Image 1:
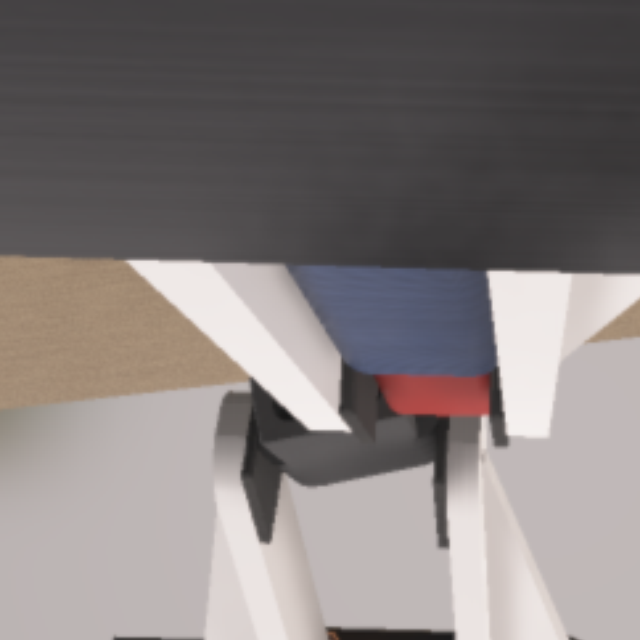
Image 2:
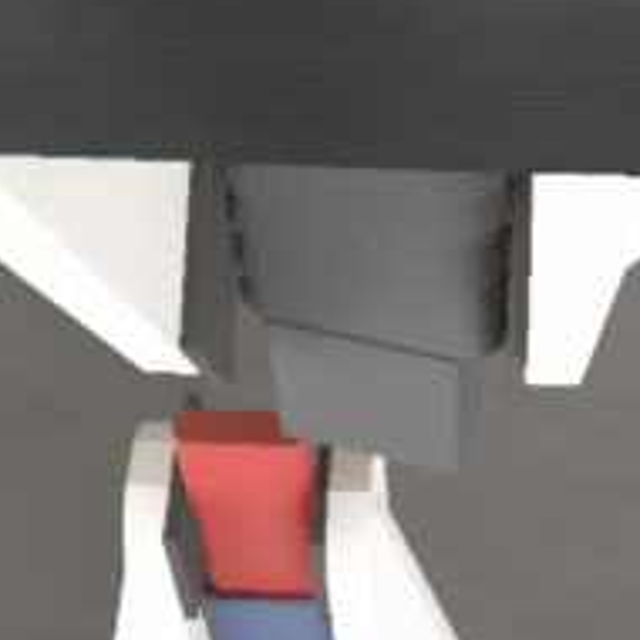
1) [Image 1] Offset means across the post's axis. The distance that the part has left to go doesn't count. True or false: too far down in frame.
False
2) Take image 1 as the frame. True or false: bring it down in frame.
True
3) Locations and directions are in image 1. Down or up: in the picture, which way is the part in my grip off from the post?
up
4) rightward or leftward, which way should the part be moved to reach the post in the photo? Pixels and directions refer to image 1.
rightward
